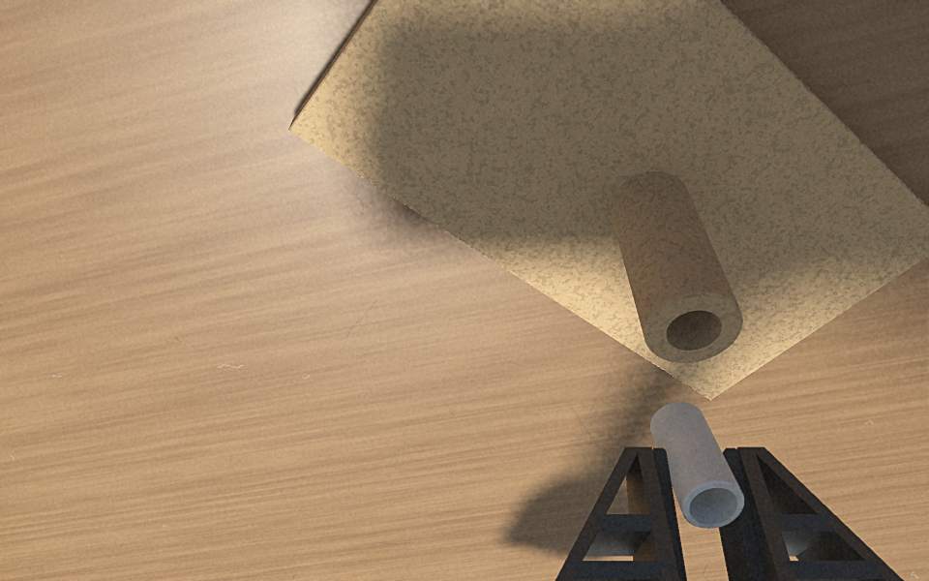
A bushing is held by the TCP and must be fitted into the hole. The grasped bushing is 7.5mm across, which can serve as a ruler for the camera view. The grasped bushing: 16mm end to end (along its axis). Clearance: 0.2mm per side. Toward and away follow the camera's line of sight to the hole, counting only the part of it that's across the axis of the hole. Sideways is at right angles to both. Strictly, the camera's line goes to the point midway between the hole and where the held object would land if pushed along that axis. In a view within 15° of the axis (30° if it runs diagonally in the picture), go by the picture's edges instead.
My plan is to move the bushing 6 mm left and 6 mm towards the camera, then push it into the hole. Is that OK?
No. That move goes the wrong way. Swing the bushing's back end 5.6° left and 12.5° away from the camera, pivoting on its leading end. Shift the bushing 6 mm right and 6 mm towards the camera. Then slide it straight in.
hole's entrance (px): [693, 330]
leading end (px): [677, 423]
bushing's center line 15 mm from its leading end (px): [710, 498]
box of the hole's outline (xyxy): [666, 310, 721, 350]
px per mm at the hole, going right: 7.1
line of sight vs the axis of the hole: 45.9°
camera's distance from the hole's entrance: 10.9 cm
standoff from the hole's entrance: 11 mm
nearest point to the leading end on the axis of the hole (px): [713, 386]
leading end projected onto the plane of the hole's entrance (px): [661, 368]
